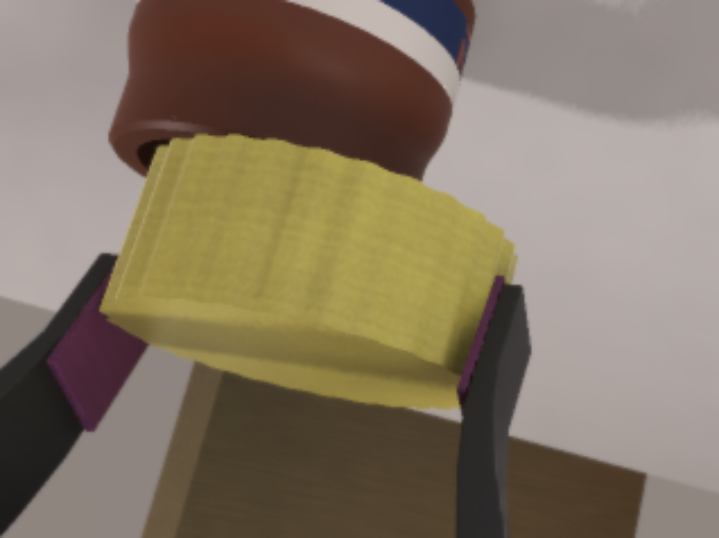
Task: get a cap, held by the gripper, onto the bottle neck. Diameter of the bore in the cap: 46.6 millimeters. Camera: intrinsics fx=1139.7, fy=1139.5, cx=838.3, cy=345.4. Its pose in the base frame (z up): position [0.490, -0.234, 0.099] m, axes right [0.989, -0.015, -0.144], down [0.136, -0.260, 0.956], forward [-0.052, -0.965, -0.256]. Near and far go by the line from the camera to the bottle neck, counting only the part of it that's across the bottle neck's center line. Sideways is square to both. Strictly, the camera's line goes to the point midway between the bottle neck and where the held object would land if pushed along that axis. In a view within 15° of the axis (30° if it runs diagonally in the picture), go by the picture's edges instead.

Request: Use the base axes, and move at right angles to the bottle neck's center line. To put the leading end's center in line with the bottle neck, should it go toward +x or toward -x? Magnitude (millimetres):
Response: 21 mm -x
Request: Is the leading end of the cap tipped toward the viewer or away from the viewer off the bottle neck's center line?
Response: Away
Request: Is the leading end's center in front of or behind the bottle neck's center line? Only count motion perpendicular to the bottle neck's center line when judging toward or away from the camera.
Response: In front
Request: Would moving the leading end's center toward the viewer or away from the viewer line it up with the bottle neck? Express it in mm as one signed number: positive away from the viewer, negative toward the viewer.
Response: 21
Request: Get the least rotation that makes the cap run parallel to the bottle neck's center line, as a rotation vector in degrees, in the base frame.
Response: [2, 0, 0]
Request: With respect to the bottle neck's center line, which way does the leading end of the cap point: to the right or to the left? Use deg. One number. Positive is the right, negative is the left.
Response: 1
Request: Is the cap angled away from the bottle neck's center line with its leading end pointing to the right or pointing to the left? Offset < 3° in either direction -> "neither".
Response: neither
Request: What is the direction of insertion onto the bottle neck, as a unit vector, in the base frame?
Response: [0.00, 0.00, -1.00]
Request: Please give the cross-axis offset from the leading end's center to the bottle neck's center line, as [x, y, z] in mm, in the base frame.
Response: [-20.6, -12.1, 0.0]
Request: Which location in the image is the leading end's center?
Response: (345, 217)
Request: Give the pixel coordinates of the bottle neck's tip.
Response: (265, 190)
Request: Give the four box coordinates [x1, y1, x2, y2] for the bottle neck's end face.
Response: [113, 129, 403, 239]
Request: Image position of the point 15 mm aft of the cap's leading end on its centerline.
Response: (317, 310)
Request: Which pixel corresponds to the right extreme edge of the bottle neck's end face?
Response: (403, 229)
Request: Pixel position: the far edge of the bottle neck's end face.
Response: (260, 223)
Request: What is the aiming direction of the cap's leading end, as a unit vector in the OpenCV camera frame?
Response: [0.14, -0.95, 0.29]
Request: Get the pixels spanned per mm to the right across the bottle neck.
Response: 6.9
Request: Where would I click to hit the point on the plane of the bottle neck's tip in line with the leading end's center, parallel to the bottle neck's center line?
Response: (356, 176)
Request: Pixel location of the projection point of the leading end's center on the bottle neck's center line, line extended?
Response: (254, 228)
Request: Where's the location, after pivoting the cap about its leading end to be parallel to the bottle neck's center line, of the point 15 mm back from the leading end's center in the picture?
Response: (319, 311)
